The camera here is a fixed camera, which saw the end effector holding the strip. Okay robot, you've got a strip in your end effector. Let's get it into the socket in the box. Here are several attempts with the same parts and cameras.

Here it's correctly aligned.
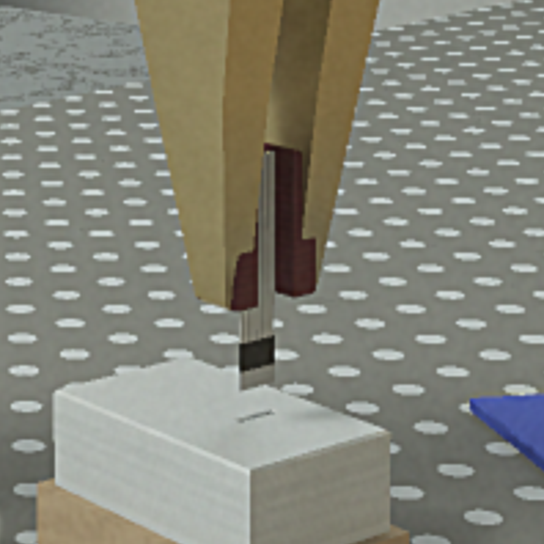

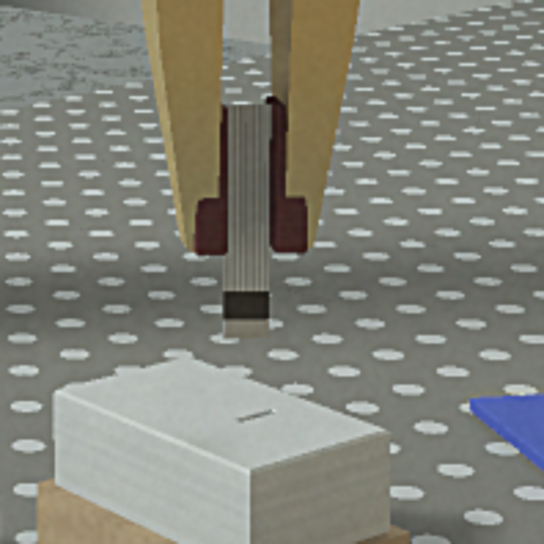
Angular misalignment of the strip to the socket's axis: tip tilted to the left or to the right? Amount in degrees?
0°
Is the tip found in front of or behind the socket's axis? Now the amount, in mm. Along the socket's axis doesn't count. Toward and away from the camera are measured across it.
behind, 0.7 mm
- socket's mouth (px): x=256, y=415
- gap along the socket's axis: 16.2 mm

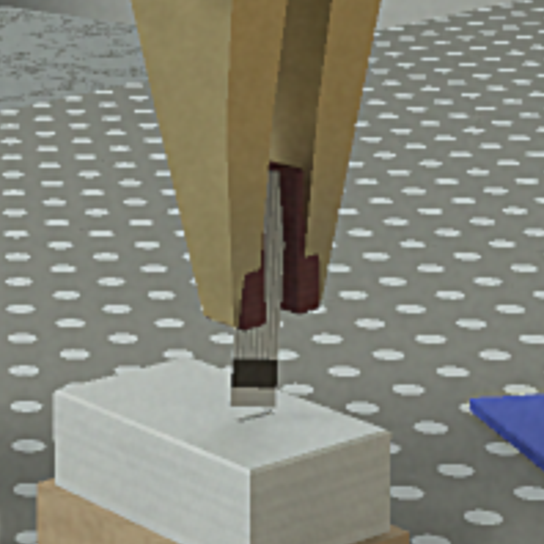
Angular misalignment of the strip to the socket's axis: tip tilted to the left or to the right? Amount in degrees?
left, 3°
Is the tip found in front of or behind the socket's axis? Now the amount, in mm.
in front, 1.5 mm
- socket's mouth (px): x=256, y=415
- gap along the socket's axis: 2.4 mm

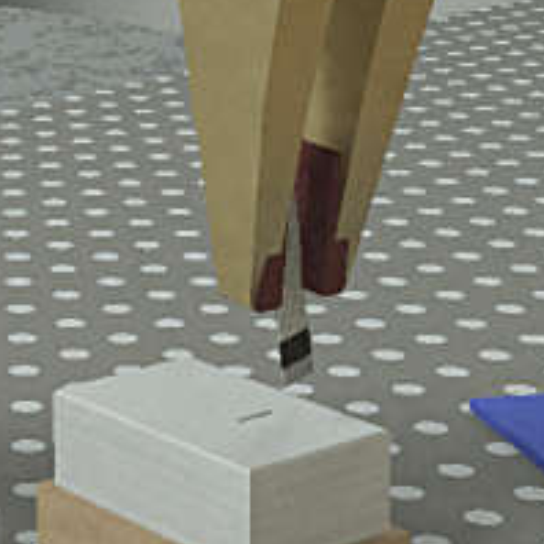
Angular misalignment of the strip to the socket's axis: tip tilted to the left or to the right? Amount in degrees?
right, 6°
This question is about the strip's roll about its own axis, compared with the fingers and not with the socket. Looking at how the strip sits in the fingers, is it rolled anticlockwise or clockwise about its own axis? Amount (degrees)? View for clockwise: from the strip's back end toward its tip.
anticlockwise, 8°
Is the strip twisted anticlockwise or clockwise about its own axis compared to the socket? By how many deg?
anticlockwise, 8°
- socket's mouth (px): x=256, y=415
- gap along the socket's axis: 7.6 mm

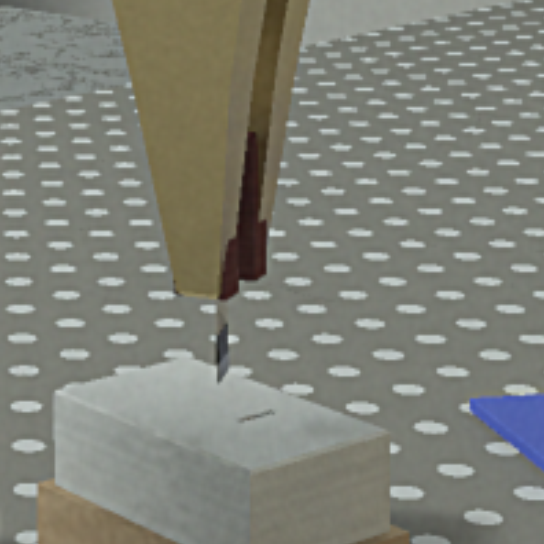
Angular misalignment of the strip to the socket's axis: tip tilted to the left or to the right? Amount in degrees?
right, 1°
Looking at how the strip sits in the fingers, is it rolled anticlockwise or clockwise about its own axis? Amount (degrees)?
anticlockwise, 10°
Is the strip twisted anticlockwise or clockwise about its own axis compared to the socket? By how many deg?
anticlockwise, 35°
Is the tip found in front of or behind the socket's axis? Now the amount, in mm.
in front, 6.9 mm
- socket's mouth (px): x=256, y=415
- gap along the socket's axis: 10.4 mm

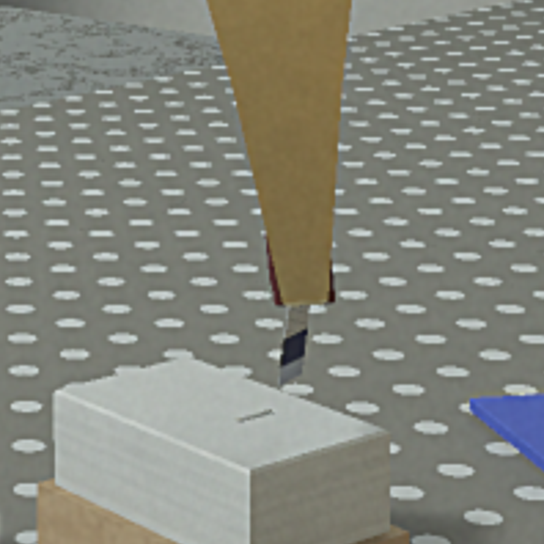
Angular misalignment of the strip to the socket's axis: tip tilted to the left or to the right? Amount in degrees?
left, 7°
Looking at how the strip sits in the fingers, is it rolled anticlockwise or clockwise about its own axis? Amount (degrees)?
clockwise, 30°
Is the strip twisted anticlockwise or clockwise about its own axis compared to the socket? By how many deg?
anticlockwise, 17°
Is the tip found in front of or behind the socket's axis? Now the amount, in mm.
in front, 6.3 mm
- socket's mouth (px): x=256, y=415
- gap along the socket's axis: 10.1 mm

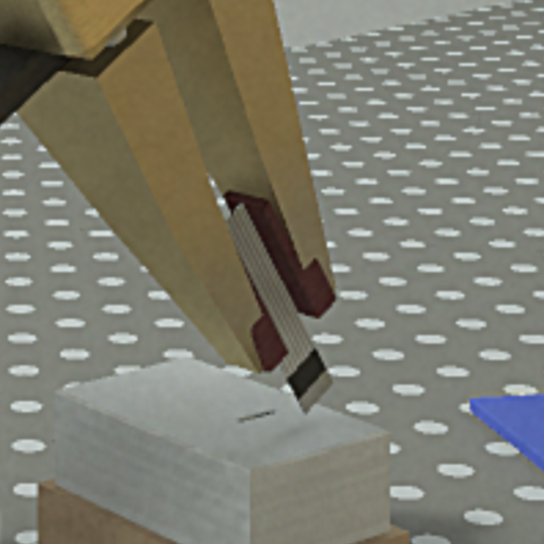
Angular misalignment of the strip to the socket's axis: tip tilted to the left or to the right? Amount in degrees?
right, 21°
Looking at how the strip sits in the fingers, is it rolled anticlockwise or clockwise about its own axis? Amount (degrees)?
0°
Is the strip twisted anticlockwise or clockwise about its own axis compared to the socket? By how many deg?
anticlockwise, 1°
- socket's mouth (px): x=256, y=415
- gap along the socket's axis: 4.1 mm

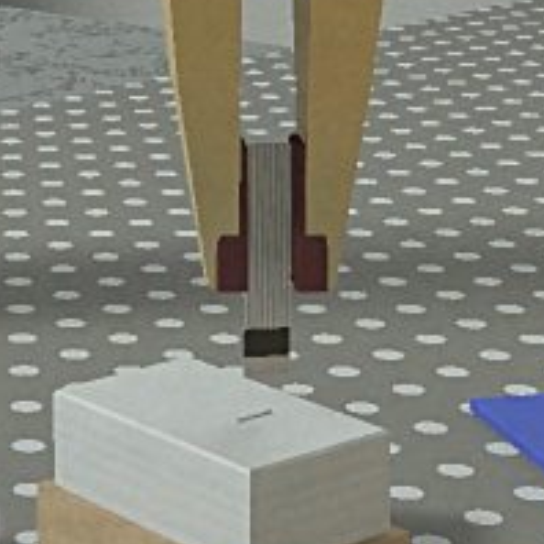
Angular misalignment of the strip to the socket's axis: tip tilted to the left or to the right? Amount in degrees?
left, 1°
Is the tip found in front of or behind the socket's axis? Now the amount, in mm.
behind, 2.0 mm
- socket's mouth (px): x=256, y=415
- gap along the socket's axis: 8.2 mm
